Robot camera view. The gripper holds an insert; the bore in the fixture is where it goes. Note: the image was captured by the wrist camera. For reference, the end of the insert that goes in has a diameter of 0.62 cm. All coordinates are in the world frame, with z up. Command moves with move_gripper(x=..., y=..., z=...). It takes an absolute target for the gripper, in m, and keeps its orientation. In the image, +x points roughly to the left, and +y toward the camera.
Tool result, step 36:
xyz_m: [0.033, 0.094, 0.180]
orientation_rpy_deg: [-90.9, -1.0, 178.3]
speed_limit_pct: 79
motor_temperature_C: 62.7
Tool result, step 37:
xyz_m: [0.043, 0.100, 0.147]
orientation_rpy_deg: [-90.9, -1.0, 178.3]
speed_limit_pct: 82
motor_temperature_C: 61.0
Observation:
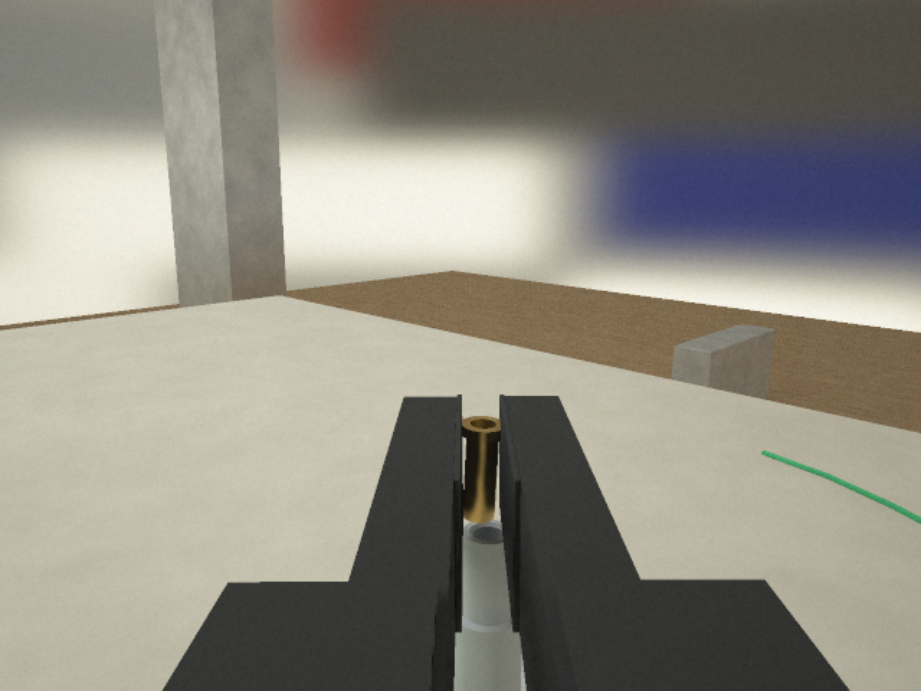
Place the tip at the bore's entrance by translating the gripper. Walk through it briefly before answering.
Now at [0.043, 0.100, 0.147]
Move by [-0.002, -0.002, -0.004]
x: 0.043 - 0.002 = 0.041
y: 0.100 - 0.002 = 0.098
z: 0.147 - 0.004 = 0.143
Final answer: move_gripper(x=0.041, y=0.098, z=0.143)
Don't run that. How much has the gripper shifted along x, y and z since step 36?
[0.010, 0.006, -0.033]
